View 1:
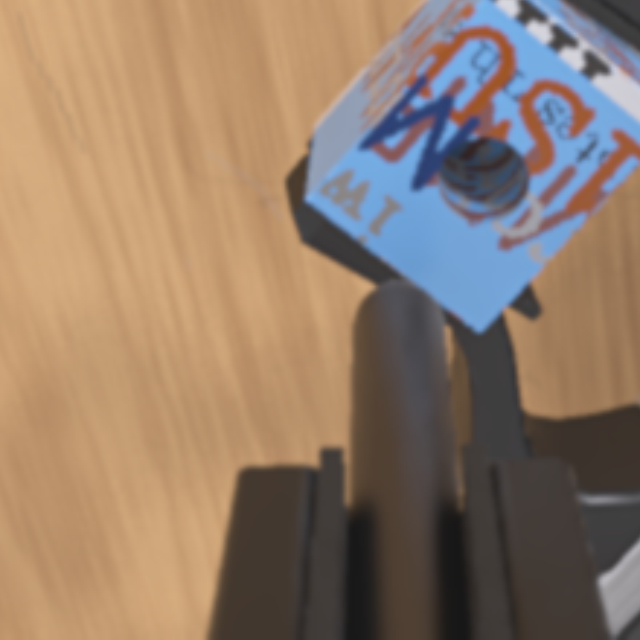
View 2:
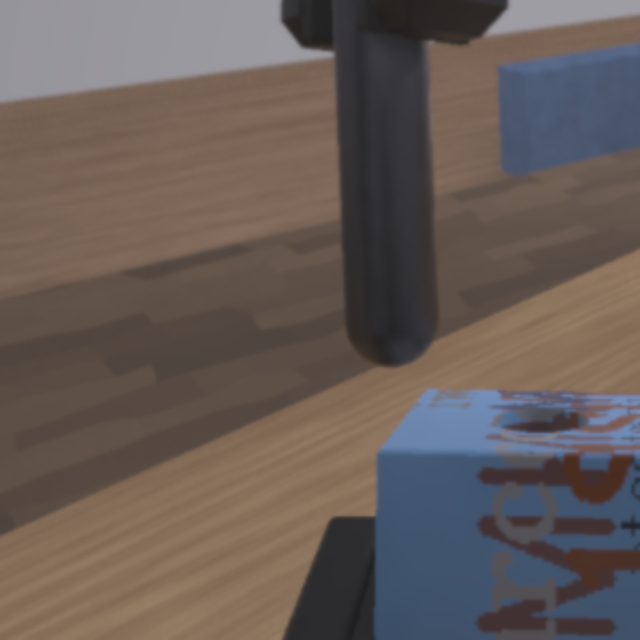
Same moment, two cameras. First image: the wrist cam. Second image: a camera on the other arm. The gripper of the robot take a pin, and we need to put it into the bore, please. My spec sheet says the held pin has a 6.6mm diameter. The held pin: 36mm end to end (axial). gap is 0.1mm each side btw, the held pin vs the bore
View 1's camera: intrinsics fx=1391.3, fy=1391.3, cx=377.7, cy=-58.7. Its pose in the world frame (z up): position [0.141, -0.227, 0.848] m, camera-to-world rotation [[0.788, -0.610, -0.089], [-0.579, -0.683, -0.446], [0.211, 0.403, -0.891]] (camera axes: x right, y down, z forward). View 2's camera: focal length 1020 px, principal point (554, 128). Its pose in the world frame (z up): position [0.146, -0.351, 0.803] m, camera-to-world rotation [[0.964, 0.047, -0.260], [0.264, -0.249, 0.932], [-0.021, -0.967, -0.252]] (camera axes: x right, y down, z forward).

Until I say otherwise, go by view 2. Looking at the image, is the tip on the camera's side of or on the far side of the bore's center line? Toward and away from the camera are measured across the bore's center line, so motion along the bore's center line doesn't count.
Far side

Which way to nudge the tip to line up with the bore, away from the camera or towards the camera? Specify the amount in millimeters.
1 mm towards

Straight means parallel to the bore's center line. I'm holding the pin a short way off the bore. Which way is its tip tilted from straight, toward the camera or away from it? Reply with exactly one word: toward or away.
away

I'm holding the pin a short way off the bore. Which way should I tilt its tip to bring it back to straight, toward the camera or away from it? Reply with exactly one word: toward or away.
toward
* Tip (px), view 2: (394, 365)
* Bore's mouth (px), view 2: (540, 420)
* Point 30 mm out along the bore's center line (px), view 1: (525, 402)
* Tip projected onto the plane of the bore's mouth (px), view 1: (397, 280)
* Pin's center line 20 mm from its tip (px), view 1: (403, 484)
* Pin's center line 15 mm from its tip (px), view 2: (385, 152)

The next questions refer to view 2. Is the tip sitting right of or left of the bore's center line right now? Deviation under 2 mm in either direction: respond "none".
Left

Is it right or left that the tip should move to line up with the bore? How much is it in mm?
10 mm right

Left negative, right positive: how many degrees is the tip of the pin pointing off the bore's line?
3°
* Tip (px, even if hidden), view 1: (398, 304)
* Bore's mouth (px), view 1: (484, 180)
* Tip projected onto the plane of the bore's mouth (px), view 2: (393, 418)
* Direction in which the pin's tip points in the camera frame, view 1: [0.00, -0.28, 0.96]
